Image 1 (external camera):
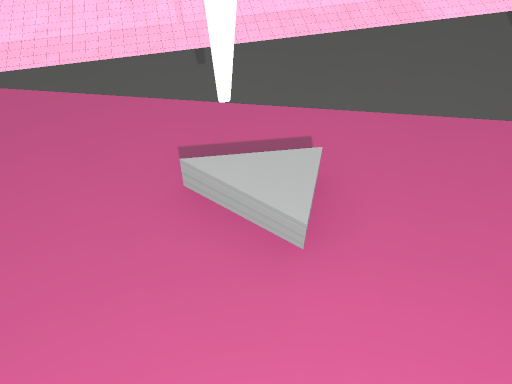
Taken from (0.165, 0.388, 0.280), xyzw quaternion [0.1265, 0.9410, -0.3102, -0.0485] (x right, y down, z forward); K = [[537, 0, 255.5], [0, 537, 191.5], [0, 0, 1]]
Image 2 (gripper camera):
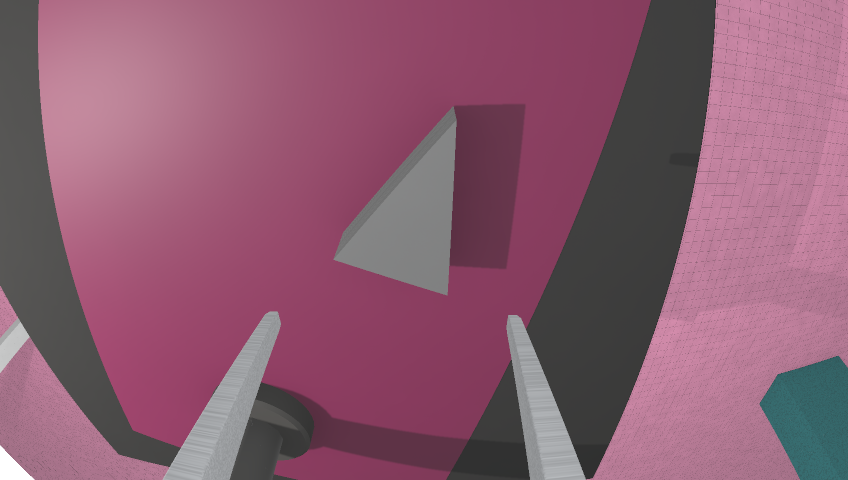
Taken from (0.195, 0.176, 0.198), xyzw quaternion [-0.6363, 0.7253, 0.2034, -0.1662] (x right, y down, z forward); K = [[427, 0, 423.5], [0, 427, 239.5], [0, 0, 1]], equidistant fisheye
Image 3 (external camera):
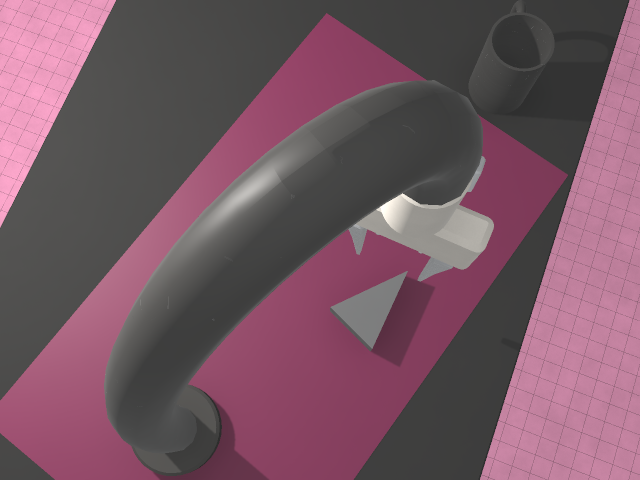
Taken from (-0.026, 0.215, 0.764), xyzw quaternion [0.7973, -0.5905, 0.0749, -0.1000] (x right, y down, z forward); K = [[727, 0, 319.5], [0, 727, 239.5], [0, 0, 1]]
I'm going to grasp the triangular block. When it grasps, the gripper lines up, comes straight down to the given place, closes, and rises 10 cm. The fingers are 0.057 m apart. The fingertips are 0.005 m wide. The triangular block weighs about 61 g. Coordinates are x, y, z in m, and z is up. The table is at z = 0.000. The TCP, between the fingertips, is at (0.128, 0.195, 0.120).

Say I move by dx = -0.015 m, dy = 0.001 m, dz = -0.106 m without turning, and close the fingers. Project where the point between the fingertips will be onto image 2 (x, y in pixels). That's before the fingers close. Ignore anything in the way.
(413, 196)

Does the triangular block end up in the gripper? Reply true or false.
true

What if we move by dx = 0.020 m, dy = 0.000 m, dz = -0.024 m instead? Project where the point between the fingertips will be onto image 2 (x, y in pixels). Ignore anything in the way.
(384, 204)

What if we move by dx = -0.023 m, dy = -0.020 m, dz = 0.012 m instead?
(481, 411)

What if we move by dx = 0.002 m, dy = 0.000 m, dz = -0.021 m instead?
(395, 264)
